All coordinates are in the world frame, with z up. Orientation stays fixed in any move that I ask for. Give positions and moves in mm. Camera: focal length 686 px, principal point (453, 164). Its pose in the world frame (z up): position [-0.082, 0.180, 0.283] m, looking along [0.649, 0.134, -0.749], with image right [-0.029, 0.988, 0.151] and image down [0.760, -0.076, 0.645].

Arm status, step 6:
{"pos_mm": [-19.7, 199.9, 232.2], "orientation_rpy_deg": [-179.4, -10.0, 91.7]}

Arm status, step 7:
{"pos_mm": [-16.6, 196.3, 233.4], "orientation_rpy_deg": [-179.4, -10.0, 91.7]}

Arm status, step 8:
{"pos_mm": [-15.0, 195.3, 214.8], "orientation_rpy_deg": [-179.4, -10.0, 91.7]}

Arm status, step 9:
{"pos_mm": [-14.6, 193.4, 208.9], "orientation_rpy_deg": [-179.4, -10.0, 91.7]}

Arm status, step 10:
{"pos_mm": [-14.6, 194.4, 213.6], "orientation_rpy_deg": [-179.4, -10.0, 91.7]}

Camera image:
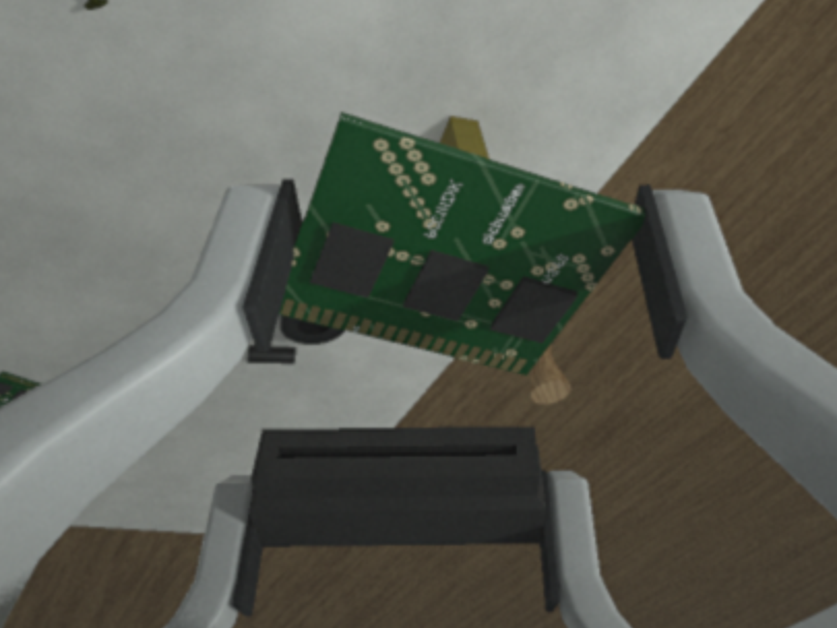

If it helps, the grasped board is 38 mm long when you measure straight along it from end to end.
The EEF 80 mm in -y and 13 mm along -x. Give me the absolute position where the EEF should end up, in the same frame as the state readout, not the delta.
[-27.6, 114.4, 213.6]
